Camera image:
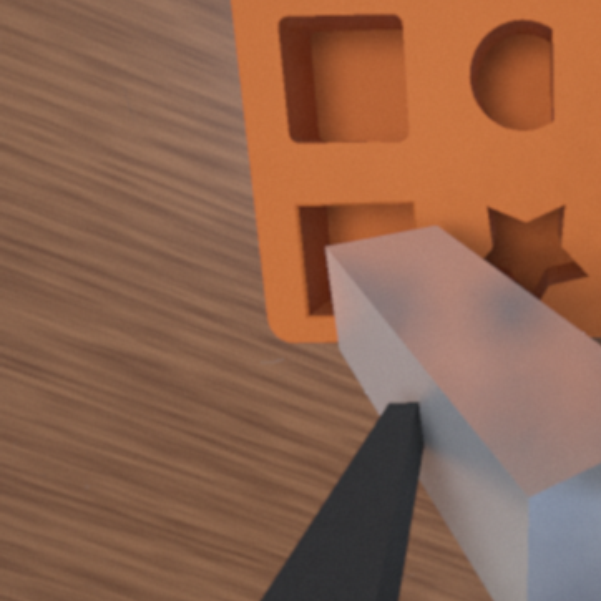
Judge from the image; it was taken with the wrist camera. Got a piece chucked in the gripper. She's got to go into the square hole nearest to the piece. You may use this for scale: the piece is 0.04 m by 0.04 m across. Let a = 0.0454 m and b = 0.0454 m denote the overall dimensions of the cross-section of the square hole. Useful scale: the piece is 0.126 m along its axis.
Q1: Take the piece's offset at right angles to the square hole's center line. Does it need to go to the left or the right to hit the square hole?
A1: left
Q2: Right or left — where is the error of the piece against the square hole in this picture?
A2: Right
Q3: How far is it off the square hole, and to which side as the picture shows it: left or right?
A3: 16.7 mm to the right
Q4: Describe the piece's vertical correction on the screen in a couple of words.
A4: Move it up
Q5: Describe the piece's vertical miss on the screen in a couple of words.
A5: Too far down
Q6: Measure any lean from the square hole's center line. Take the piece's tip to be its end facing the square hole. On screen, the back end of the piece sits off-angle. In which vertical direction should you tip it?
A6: Up
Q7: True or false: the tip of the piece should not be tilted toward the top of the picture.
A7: True
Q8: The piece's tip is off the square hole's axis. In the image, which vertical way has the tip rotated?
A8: Up
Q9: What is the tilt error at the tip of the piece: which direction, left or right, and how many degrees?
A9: Left, 32°
